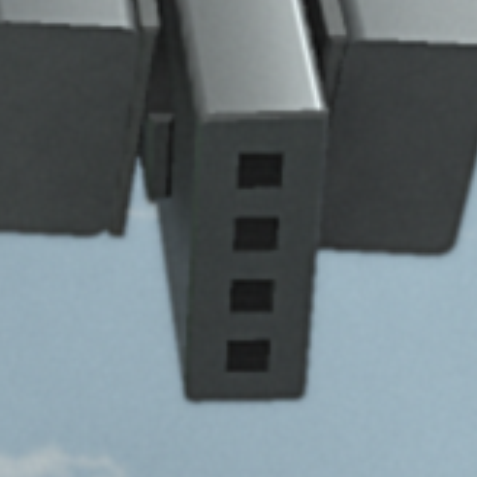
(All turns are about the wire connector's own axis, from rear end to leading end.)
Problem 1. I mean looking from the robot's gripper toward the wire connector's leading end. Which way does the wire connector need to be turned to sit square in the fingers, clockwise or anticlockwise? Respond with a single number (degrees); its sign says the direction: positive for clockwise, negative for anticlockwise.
-6
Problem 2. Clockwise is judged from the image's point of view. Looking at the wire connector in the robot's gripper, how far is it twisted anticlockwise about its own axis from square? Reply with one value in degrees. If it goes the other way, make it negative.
6
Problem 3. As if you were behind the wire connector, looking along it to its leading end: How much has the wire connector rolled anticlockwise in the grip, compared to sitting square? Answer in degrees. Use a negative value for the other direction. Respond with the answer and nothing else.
-6
